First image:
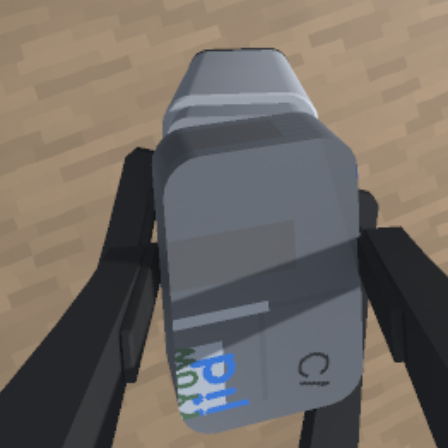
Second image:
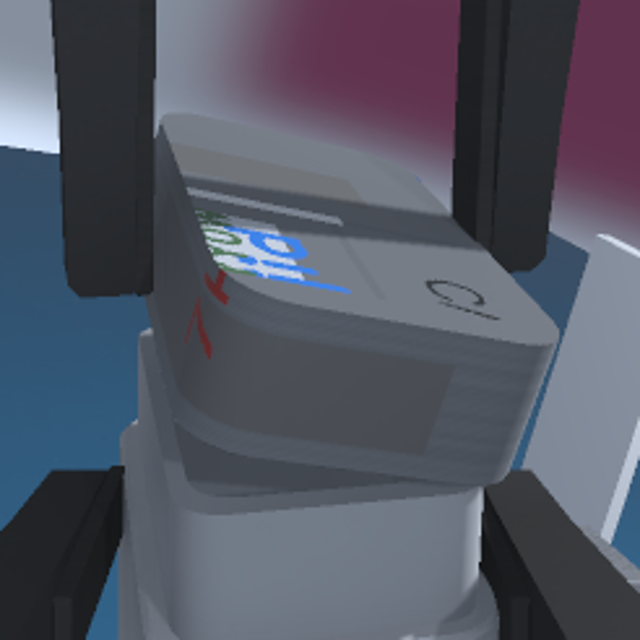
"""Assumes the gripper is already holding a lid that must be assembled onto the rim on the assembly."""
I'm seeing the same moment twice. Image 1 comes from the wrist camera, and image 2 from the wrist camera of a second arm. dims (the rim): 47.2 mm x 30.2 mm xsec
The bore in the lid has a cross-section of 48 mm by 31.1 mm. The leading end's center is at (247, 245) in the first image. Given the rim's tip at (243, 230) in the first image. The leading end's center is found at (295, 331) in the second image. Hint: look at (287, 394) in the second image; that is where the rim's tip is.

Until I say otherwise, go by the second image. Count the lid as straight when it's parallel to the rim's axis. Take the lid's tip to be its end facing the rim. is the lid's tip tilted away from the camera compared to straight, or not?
yes
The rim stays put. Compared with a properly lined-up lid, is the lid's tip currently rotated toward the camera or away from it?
The tip is rotated 4° away from the camera.
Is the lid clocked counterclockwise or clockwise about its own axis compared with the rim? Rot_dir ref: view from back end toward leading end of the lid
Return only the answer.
counterclockwise
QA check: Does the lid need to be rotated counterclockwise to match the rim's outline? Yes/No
No
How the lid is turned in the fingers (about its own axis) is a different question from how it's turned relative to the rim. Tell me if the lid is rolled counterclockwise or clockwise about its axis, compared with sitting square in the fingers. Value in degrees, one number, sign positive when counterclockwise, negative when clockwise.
-1
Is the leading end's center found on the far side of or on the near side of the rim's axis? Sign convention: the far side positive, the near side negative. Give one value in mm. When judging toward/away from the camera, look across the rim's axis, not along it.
0.0
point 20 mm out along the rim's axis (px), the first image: (244, 272)
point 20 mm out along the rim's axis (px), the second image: (292, 220)
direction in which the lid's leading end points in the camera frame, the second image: [-0.29, 0.94, 0.19]
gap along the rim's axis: 7.4 mm
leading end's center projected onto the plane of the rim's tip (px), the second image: (293, 395)
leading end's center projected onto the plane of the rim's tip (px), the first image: (246, 231)
